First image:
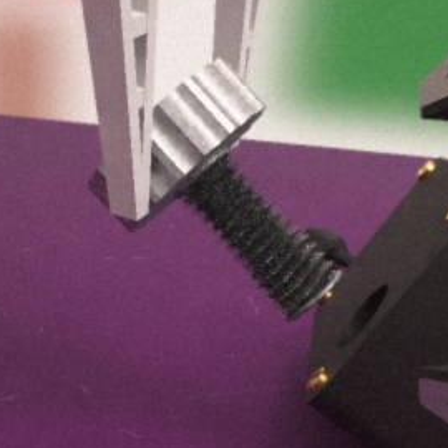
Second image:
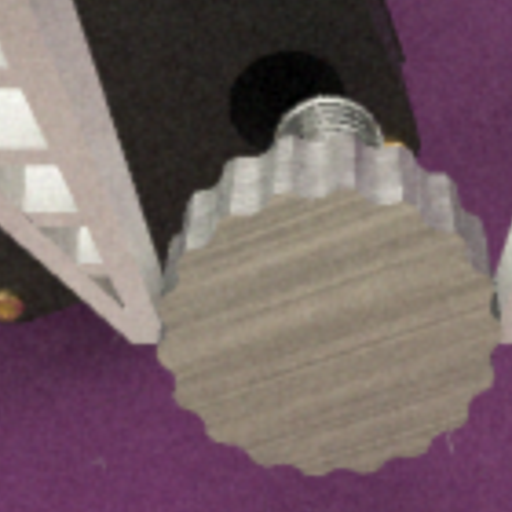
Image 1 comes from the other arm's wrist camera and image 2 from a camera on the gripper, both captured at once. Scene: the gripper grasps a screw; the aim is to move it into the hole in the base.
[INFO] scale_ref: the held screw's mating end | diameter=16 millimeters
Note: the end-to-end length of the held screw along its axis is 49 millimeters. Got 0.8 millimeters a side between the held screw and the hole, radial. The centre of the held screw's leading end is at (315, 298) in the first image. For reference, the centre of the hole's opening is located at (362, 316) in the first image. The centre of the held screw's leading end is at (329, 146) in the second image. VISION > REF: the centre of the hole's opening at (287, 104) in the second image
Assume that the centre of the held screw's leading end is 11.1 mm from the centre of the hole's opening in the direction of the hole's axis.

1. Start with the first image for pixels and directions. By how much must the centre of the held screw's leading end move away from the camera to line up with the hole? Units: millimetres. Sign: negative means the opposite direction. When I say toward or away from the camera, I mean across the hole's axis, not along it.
4.0
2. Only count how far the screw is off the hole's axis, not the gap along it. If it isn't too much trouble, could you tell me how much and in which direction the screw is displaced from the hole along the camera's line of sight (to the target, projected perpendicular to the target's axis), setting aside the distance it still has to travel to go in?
4.0 mm toward the camera
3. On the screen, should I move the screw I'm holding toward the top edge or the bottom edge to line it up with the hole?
top
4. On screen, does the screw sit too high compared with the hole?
No
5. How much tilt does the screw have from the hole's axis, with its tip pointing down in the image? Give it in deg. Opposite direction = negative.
11
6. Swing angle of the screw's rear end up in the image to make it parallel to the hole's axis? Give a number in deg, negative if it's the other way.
-11
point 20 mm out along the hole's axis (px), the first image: (288, 261)
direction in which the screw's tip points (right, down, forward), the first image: [0.68, 0.73, 0.06]
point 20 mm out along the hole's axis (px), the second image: (300, 186)
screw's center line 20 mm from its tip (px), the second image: (329, 216)
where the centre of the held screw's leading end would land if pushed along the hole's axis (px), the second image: (321, 102)
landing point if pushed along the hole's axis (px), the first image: (357, 329)
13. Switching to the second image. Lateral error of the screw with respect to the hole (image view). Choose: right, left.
Right
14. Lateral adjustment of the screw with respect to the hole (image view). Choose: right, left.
Left
